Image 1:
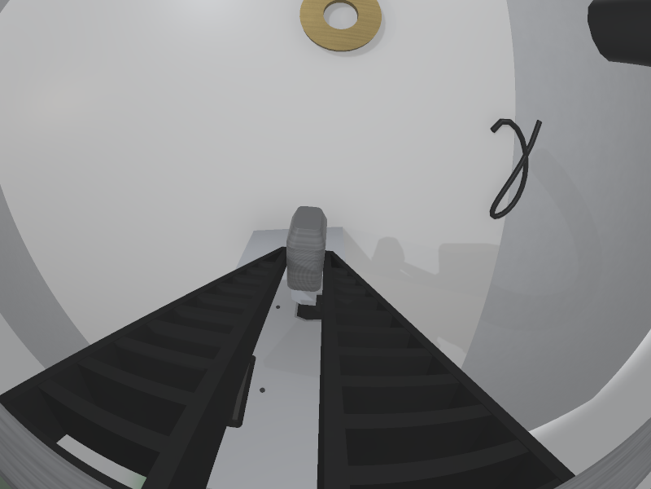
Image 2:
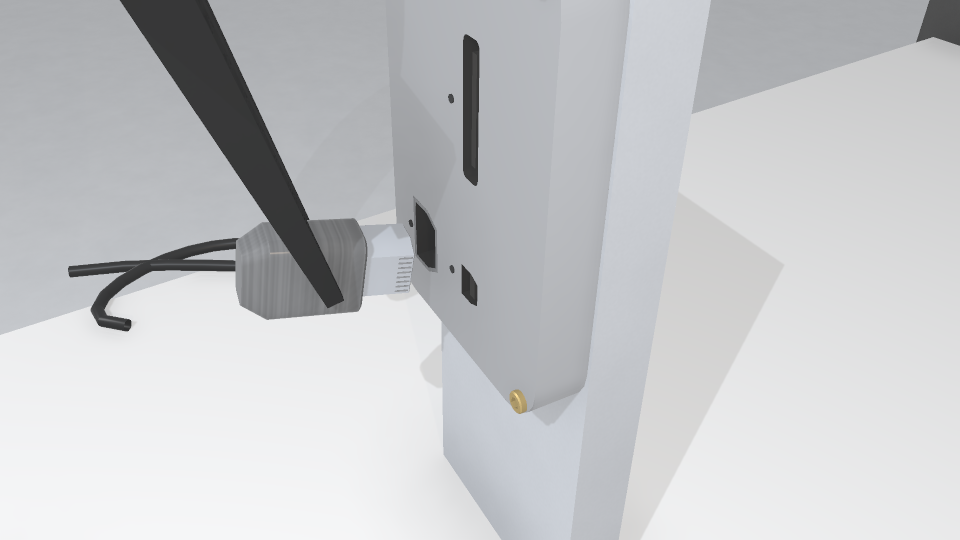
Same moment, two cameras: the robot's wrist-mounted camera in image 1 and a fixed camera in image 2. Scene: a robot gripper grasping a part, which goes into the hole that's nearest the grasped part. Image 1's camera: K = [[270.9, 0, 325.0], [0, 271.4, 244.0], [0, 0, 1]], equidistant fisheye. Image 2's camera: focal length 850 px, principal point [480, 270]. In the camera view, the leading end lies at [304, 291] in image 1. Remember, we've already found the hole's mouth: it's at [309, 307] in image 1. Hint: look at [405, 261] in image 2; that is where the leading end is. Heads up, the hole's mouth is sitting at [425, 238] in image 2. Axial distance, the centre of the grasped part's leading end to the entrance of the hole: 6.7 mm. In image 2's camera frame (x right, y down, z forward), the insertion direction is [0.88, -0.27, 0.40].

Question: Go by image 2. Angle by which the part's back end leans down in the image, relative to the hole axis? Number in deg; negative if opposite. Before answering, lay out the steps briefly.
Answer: Leading end at [405, 261]
30 mm back along its center line: [287, 269]
If it were straight, that would be at [292, 294]
The difference has a component of 25.3 px up in the image
At about 4.13 px/mm, that's 25.3 / 4.13 = 6.1 mm
Its back end leans asin(6.1 / 30) = 12° that way, so its leading end points down in the image
Answer: -12
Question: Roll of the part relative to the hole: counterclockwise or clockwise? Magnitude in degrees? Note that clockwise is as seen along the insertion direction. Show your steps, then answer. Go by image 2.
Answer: Across its leading end, its midline runs from [402, 287] to [409, 234]
Matched to the hole, that would run from [402, 288] to [409, 234]
So it's rolled about 2° clockwise
Answer: Clockwise, 2°
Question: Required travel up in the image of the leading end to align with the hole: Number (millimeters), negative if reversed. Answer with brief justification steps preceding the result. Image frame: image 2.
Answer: Leading end at [405, 261], hole at [425, 238]
Gap along the axis ≈ 6.7 mm
Pushed straight in, it lands at [429, 255]
Its miss has a component of 16.8 px down in the image
Scale that way ≈ 3.86 px/mm
Offset = 16.8 / 3.86 = 4.4 mm
Answer: 4.4
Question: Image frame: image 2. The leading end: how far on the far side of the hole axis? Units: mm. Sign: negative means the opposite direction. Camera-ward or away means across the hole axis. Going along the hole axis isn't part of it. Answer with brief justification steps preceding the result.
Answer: Image 2: leading end at [405, 261], hole at [425, 238]
Image 1: leading end at [304, 291], hole at [309, 307]
Let g be the gap along the axis, d the offset away from image 2's camera, and s the offset downward in image 2
s ≈ 4.3 mm
In image 2 it looks 6.5 mm out along the axis: 0.94 g + 0.35 d = 6.5
In image 1 it looks -1.5 mm across the axis (right is positive): 0.88 d - 0.48 s = -1.5
Solving: g = 6.7 mm, d = 0.6 mm
Answer: 0.6
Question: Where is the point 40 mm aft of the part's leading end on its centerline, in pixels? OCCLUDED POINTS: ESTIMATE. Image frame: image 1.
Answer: [308, 220]
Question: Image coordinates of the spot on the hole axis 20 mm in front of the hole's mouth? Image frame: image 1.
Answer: [305, 273]
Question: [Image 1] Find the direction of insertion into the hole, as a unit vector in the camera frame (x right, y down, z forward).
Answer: [0.05, 0.86, 0.52]
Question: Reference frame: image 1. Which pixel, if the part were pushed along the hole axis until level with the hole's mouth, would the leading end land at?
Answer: [306, 301]
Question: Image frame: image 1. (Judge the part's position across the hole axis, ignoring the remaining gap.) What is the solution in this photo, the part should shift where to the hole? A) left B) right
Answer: B
